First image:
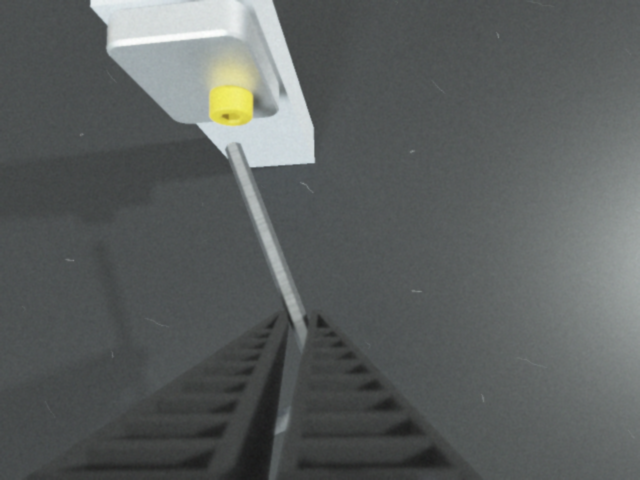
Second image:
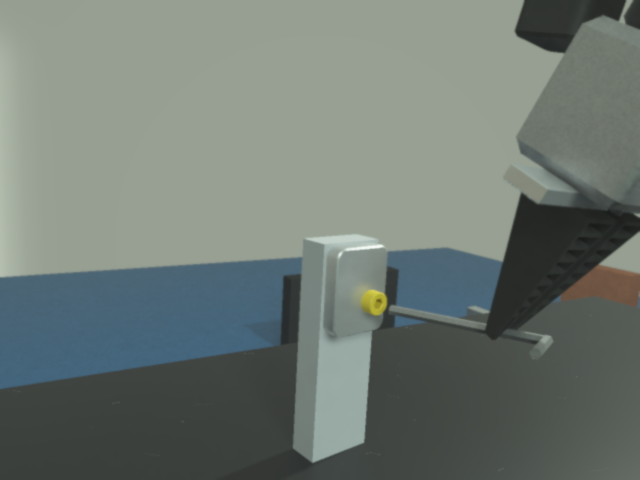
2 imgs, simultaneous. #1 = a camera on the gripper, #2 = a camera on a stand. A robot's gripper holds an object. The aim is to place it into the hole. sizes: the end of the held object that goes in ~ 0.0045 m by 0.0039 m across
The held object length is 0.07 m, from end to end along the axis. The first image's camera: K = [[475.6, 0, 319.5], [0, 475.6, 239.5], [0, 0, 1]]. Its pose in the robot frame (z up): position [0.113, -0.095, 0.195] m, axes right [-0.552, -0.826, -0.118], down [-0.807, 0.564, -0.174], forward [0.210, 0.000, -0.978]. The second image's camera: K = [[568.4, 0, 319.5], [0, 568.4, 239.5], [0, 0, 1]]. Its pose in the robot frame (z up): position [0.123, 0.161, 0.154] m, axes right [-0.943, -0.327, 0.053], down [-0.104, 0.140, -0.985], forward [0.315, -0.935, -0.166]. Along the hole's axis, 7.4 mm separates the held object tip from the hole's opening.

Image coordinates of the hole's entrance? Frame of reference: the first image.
[231, 118]
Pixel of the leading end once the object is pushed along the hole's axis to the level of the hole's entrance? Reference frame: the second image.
[379, 305]
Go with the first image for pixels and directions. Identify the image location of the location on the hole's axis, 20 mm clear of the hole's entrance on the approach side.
[230, 191]
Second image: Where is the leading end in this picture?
[390, 309]
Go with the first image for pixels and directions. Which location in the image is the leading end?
[232, 145]
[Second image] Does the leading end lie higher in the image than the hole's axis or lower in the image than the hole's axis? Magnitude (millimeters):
Lower, 1 mm
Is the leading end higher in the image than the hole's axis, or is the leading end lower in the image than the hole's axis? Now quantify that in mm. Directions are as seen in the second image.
Lower, 1 mm
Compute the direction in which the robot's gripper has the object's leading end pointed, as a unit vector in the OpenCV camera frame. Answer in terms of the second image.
[-0.85, -0.12, 0.50]
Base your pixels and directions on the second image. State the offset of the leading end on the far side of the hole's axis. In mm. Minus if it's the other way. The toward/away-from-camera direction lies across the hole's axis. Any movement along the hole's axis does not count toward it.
0
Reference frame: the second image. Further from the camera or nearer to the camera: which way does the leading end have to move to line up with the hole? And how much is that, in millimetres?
0 mm
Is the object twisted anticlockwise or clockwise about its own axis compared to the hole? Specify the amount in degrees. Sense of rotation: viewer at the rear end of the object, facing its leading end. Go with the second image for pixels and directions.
Clockwise, 4°
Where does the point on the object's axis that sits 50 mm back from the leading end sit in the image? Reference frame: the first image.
[301, 326]
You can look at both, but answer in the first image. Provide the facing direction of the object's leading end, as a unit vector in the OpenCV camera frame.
[-0.37, -0.91, 0.21]
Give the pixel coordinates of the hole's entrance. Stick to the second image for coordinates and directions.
[378, 304]
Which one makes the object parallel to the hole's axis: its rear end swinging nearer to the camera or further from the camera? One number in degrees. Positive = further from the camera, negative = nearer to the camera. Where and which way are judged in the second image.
-19
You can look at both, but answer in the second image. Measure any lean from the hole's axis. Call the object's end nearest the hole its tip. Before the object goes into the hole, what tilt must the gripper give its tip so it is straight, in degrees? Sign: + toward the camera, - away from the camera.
-19°
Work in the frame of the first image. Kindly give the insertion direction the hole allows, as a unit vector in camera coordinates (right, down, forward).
[-0.03, -0.98, 0.18]
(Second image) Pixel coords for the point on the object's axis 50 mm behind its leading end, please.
[500, 332]
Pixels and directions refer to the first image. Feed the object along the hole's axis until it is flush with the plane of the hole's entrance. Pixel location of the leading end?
[232, 119]
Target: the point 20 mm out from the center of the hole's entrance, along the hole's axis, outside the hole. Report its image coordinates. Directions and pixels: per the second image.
[410, 315]
